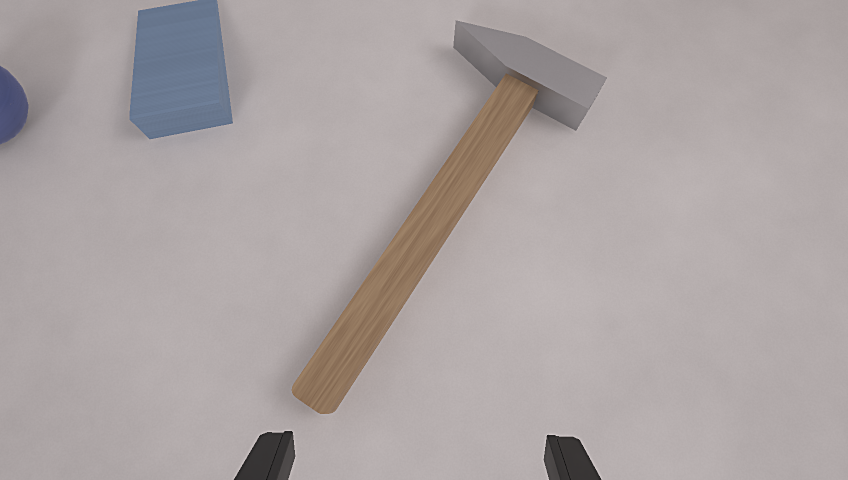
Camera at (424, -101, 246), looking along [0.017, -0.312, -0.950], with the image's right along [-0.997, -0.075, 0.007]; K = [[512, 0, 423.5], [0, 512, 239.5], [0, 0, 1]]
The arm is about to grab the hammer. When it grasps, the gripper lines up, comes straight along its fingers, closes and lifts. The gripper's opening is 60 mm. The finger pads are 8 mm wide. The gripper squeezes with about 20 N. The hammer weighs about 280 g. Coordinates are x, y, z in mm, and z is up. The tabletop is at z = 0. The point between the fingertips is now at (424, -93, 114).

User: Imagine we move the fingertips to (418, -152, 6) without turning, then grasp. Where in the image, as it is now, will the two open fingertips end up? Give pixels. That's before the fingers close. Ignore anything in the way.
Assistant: (378, 296) and (505, 298)

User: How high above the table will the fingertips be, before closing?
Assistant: 6 mm

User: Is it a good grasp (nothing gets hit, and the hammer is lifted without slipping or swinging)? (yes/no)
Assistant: no

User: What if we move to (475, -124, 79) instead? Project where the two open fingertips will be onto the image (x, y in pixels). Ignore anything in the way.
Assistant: (177, 321) and (361, 323)

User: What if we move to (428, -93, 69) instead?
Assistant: (314, 433) and (500, 435)

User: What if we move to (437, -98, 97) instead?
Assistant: (261, 414) and (480, 418)

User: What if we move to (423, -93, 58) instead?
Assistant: (334, 432) and (509, 435)

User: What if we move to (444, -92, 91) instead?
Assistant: (241, 436) and (454, 439)

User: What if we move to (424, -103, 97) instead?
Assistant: (314, 399) and (530, 402)
